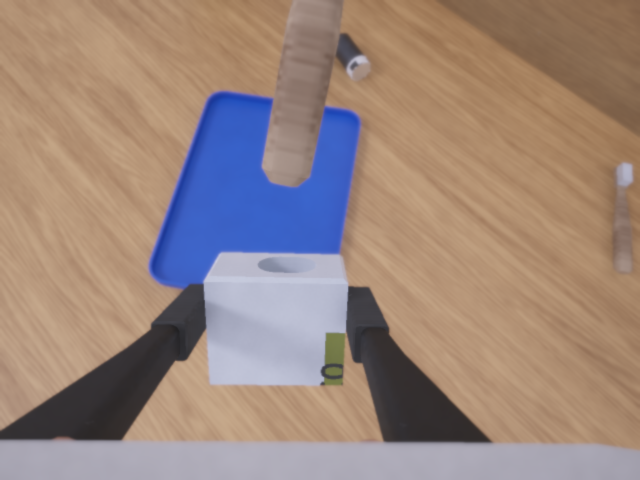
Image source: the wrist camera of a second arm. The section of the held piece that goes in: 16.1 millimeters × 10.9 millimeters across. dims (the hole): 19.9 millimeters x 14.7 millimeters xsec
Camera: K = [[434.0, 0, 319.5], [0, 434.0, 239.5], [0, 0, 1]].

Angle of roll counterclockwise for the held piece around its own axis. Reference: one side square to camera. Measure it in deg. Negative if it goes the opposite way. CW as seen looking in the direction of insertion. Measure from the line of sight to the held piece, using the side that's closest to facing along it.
-2

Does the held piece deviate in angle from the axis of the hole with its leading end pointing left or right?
left

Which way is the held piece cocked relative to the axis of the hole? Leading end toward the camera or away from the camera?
away

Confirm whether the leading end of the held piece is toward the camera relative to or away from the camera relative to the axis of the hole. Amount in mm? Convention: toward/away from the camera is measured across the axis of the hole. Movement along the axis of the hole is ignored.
away, 5 mm

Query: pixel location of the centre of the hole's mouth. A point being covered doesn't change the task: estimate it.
[287, 264]

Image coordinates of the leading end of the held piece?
[283, 183]

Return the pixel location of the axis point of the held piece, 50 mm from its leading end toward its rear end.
[315, 19]

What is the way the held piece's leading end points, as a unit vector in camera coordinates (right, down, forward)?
[-0.21, 0.92, 0.32]

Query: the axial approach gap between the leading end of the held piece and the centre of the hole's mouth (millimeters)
27 mm

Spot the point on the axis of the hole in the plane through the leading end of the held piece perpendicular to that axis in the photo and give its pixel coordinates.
[287, 186]

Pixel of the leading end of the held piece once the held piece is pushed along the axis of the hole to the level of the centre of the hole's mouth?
[283, 258]
